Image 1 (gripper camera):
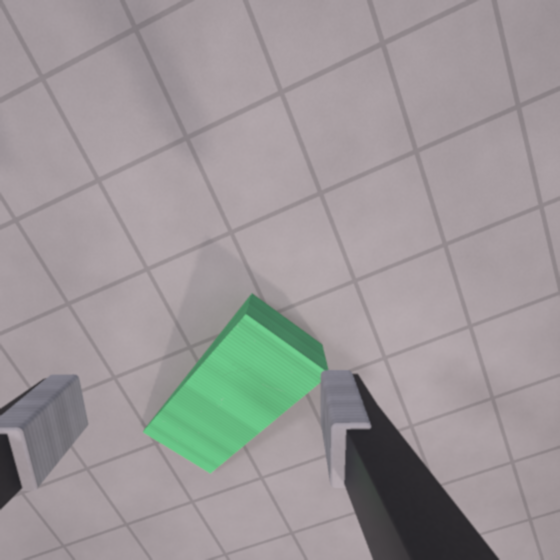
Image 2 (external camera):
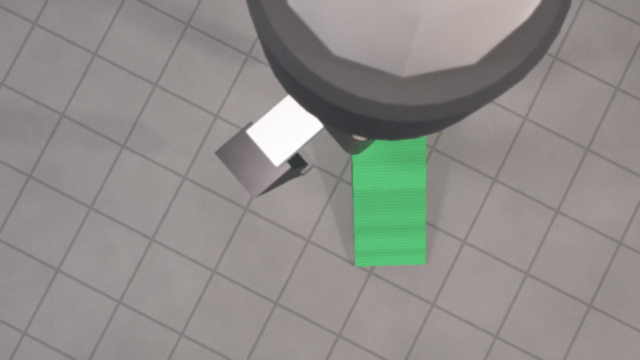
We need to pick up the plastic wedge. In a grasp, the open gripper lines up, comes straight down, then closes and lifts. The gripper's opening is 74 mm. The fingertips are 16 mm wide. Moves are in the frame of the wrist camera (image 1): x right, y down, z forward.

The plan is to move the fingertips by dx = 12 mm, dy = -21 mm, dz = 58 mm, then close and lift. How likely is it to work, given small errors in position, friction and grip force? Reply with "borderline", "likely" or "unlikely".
unlikely

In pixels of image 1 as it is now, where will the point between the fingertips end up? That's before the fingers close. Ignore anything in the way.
[254, 314]

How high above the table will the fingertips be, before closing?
19 mm

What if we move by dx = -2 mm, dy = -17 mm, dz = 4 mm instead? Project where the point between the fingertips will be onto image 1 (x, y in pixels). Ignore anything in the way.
[199, 343]

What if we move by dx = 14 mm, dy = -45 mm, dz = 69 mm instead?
[259, 265]
